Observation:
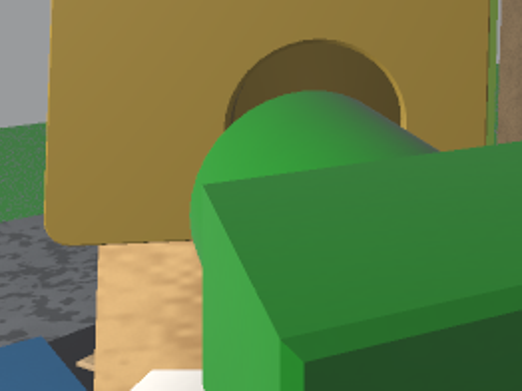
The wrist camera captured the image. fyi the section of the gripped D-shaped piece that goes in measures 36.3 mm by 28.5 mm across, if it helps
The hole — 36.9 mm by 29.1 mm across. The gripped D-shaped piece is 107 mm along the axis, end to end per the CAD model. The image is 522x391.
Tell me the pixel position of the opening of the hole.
(317, 127)

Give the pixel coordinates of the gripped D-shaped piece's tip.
(304, 197)

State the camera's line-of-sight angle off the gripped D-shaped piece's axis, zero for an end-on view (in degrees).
21

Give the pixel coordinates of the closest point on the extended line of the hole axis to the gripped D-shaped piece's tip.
(302, 189)

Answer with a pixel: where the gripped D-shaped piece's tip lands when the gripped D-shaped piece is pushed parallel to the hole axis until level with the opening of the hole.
(318, 133)

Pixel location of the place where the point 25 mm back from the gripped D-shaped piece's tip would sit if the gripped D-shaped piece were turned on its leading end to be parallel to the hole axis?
(292, 252)

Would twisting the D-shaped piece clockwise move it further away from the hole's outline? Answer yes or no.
No

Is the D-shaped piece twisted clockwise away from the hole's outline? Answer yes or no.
No

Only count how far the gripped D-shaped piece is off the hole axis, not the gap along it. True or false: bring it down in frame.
False

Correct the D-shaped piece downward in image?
No

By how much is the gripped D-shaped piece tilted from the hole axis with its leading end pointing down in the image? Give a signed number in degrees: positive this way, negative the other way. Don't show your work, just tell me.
0

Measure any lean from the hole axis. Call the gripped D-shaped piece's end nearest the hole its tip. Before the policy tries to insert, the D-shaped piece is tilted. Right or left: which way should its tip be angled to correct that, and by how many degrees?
Right, 17 degrees

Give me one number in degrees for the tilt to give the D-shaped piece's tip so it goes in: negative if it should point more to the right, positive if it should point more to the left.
-17°
